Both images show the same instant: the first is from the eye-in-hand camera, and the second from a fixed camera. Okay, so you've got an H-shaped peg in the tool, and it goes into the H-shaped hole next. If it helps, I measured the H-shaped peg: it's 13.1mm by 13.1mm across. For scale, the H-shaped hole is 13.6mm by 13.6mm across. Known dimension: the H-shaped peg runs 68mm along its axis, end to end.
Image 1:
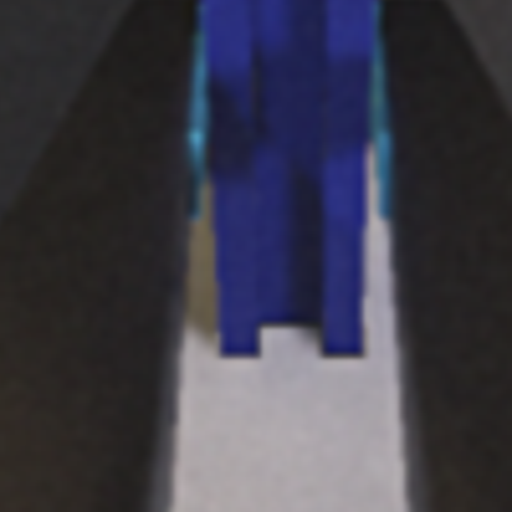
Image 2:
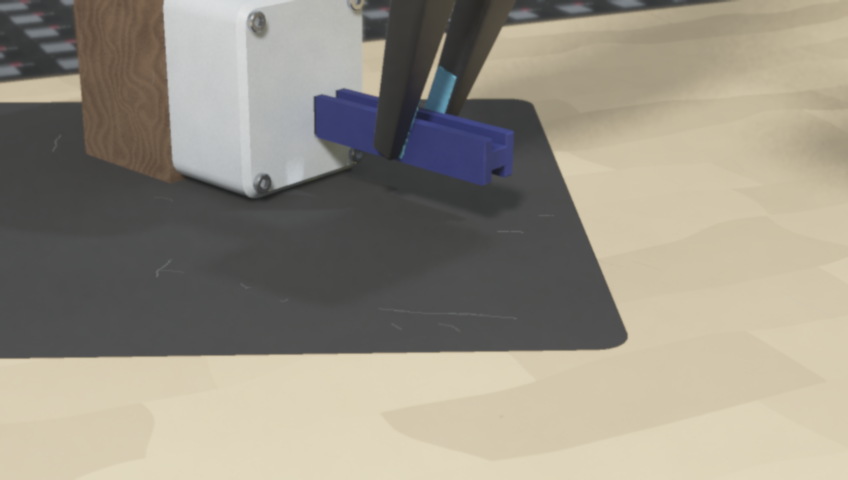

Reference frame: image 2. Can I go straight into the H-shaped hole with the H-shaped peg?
Yes. It's lined up and straight, so slide it straight in.
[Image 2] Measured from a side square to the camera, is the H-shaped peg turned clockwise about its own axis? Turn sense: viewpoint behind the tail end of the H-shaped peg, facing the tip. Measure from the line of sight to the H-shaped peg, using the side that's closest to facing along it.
No
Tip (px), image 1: (291, 299)
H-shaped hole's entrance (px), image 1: (291, 298)
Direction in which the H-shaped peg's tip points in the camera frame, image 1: [0.01, 0.70, 0.71]
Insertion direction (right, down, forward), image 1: [0.00, 0.70, 0.71]
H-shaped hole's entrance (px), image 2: (329, 113)
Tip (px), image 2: (330, 112)
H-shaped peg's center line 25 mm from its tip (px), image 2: (388, 128)
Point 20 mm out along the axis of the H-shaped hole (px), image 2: (376, 125)
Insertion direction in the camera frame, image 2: [-0.74, -0.25, 0.62]
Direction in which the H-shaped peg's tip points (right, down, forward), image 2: [-0.74, -0.25, 0.62]
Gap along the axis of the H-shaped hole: 0 mm
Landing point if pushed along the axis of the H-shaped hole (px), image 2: (329, 112)
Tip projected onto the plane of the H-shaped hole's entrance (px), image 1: (291, 300)
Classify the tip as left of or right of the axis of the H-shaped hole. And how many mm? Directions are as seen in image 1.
0 mm
